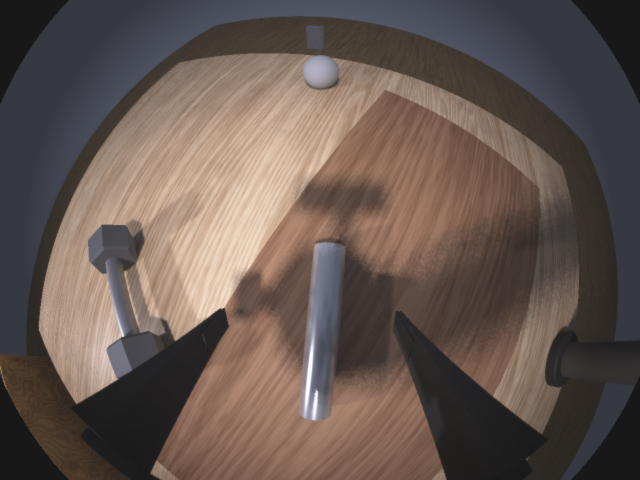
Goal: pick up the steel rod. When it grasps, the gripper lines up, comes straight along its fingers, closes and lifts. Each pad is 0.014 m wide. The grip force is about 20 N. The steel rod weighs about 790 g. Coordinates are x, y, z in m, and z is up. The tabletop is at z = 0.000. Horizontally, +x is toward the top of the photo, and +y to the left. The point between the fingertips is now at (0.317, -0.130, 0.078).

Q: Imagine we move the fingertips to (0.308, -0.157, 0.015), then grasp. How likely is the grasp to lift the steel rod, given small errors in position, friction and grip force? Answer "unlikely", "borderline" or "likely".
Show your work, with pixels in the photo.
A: Open fingertips: (287, 326) and (401, 323)
Their height above the table: 0.015 m
Way in: clear.
The fingers overlap it by 0.019 m from their tips.
Width at the pads: 0.028 m
Once gripped, the pads press on it about 5° from head-on.
Weight: about 790 g
Center of mass: (322, 334)
The pads can hold that.
Answer: likely
